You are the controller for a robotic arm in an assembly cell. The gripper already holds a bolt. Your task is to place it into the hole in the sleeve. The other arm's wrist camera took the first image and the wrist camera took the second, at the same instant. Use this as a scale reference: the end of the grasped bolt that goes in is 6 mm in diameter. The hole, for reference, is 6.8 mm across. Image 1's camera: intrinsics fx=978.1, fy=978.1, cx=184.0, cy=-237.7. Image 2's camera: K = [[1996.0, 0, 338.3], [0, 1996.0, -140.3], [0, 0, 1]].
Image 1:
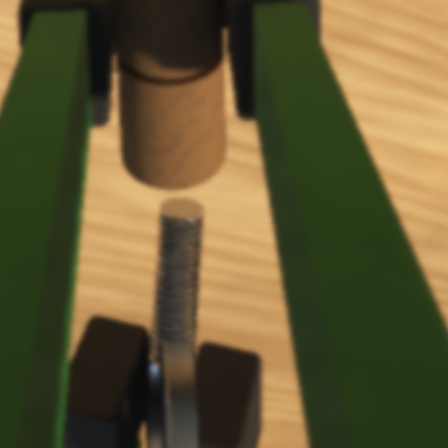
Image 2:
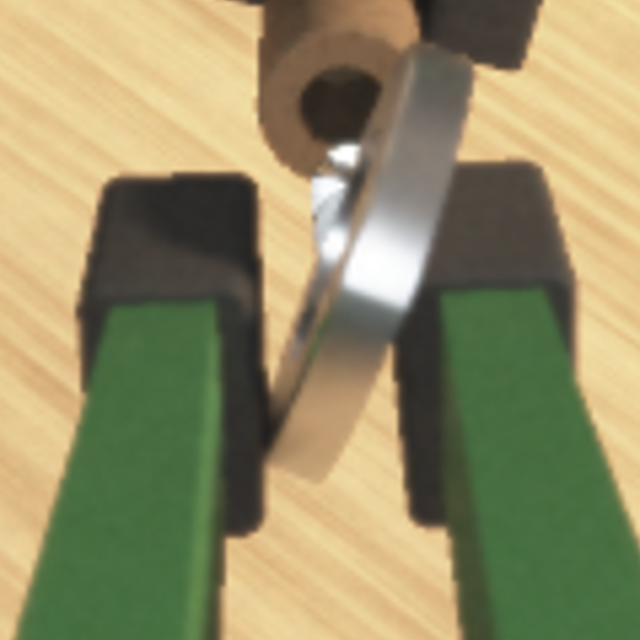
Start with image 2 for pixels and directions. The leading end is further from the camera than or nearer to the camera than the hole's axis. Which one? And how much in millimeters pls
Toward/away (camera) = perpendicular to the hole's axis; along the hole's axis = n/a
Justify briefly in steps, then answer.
Image 2: leading end at x=353, y=188, hole at x=343, y=108
Image 1: leading end at x=181, y=207, hole at x=173, y=154
Let g be the gap along the axis, d the offset away from image 2's camera, and s the offset to the right in image 2
s ≈ 0.3 mm
In image 2 it looks 5.6 mm out along the axis: 0.38 g + 0.93 d = 5.6
In image 1 it looks 6.4 mm out along the axis: 0.76 g - 0.62 d + 0.22 s = 6.4
Solving: g = 9.9 mm, d = 2.0 mm
So: further, 2.0 mm
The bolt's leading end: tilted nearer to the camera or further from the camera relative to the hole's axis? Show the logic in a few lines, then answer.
If it were straight, the bolt would be seen about 24° from end-on
It's seen about 8° from end-on
Its back end leans 24 - 8 = 16° nearer to the camera, so its leading end points further from the camera
So: further
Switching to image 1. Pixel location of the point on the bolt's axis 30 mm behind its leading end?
x=168, y=431
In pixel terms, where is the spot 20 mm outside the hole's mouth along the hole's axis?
x=176, y=278
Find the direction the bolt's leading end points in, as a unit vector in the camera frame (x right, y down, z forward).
[0.06, -1.00, -0.05]
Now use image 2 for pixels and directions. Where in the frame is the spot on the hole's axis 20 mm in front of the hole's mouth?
x=351, y=225
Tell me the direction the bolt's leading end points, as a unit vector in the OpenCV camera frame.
[-0.01, 0.03, 1.00]
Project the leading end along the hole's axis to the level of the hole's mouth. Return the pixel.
x=349, y=133
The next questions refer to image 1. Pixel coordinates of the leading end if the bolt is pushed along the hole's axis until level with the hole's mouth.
x=180, y=144
